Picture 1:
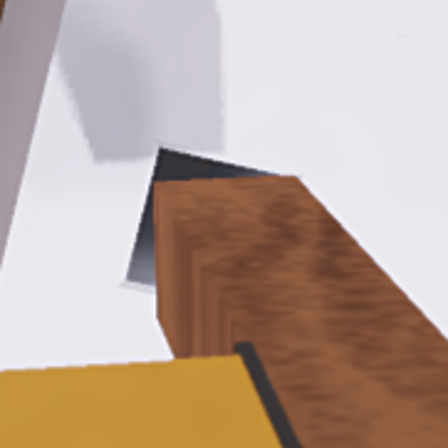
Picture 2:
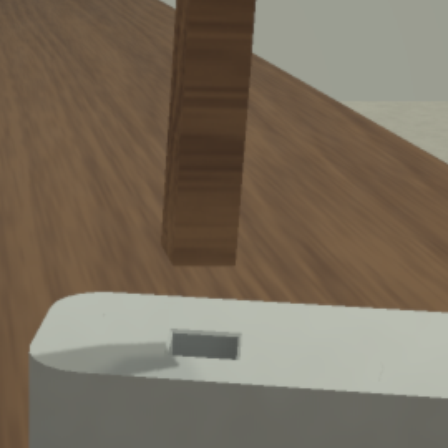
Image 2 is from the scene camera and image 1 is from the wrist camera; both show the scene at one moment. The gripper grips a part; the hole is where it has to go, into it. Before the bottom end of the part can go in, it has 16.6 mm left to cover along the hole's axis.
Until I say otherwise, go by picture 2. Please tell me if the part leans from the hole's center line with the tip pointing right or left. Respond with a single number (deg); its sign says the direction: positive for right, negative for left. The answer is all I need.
-2
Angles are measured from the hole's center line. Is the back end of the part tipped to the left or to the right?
right
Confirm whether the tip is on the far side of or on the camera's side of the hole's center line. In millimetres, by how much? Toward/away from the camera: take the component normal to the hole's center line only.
Camera's side, 2.0 mm
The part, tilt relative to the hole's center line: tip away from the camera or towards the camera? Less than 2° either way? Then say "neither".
neither
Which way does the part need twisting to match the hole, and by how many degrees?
Clockwise, 16°
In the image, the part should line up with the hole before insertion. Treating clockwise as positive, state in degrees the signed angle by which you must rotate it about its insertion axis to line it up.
+16°
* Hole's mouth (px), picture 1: (209, 230)
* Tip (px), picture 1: (224, 246)
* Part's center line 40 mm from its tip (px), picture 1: (325, 405)
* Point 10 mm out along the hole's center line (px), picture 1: (230, 253)
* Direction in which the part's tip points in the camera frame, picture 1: [0.02, -0.27, 0.96]
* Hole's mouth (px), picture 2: (203, 343)
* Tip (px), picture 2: (197, 256)
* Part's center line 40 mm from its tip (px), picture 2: (213, 25)
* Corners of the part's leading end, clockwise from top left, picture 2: (160, 246), (220, 246), (235, 266), (172, 266)
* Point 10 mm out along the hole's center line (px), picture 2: (205, 289)
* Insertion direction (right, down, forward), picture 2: [-0.01, 0.98, 0.20]
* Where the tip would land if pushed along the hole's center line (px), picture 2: (194, 347)
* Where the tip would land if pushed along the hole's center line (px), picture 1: (190, 207)
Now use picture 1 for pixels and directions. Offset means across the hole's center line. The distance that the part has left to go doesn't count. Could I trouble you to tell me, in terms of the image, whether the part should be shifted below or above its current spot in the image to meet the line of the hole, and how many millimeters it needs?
Below, 1.9 mm
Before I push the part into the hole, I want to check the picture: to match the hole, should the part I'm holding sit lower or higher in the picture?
lower
